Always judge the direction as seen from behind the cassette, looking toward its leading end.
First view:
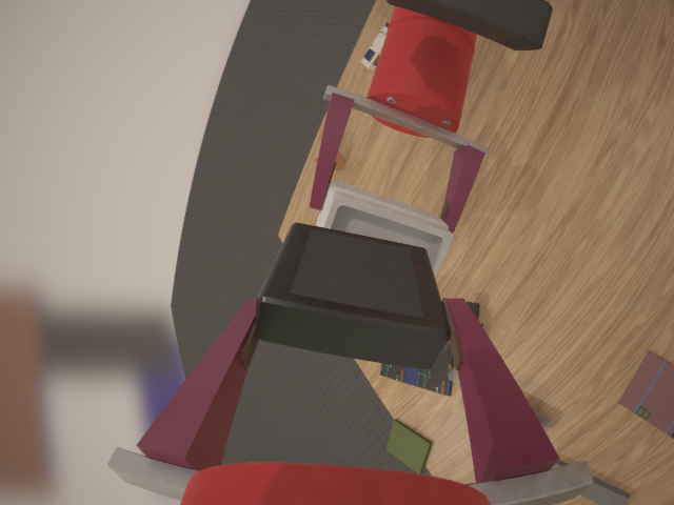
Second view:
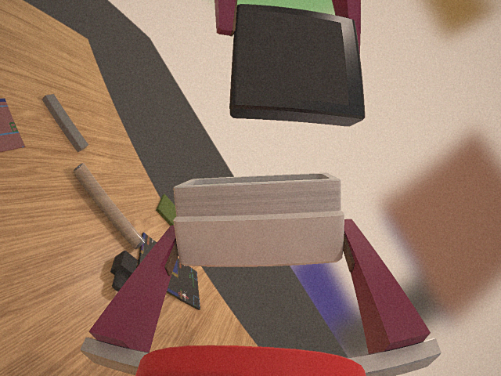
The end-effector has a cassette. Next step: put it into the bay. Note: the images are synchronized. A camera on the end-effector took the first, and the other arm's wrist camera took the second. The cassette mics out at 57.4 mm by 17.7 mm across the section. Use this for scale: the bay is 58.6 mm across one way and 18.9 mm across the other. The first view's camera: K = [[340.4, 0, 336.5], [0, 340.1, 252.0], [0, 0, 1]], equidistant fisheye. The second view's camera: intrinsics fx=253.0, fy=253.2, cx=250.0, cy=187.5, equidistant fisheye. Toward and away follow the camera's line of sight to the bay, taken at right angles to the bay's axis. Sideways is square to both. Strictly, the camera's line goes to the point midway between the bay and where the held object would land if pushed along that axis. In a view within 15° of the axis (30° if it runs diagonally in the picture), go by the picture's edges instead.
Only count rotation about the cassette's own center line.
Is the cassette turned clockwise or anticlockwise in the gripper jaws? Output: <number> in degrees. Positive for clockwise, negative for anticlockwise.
14.2
